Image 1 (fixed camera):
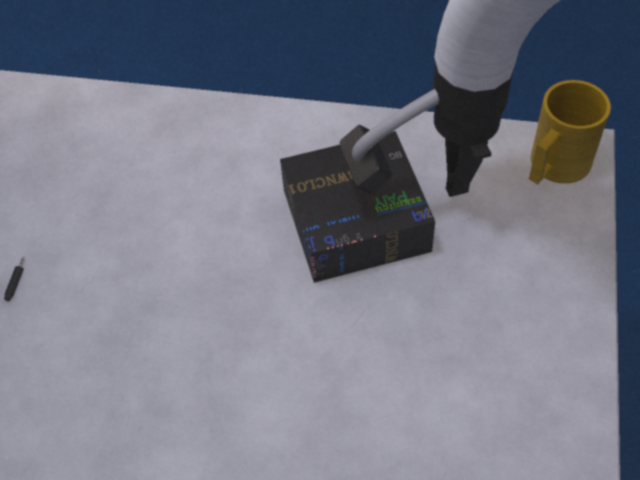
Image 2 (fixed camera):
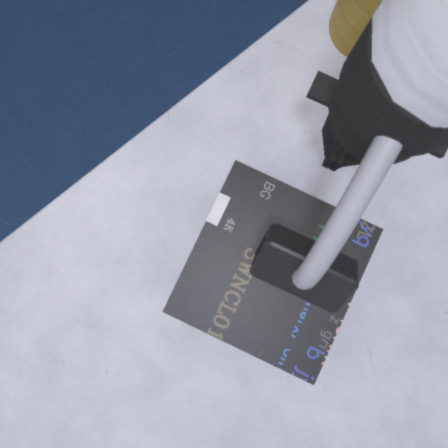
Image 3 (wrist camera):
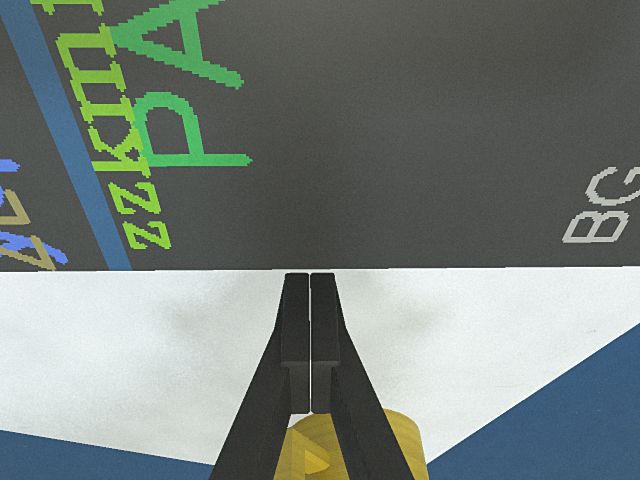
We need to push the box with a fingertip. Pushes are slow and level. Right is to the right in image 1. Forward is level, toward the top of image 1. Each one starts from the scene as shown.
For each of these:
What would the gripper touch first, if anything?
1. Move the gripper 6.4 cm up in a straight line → Nothing
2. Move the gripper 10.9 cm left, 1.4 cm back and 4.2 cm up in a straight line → The box
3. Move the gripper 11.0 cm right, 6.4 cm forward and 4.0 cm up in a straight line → The mug
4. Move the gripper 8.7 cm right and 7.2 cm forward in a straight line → The mug
